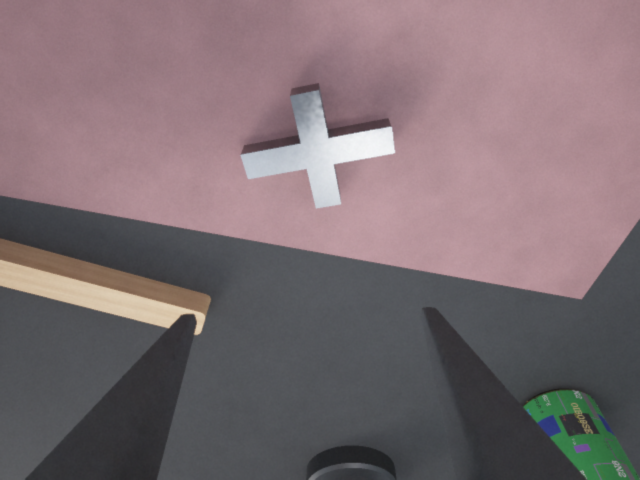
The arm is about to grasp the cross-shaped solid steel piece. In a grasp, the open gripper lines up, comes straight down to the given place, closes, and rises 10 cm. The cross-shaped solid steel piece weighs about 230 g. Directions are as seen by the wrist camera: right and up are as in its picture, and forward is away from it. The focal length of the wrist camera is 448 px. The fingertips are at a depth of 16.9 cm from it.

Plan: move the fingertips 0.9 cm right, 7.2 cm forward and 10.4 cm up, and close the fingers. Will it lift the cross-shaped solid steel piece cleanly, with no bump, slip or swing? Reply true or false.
true

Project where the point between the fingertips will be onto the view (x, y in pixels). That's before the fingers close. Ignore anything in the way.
(328, 99)

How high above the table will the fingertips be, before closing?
0.5 cm

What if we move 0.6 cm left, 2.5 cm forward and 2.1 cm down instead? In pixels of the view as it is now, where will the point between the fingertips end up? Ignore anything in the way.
(295, 354)

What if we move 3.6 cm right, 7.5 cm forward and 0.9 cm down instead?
(377, 308)

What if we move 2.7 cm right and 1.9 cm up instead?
(379, 266)

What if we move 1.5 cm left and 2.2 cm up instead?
(267, 257)

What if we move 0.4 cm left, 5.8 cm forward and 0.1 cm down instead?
(302, 298)

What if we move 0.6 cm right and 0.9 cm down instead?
(323, 339)

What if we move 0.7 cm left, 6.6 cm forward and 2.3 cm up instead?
(297, 250)
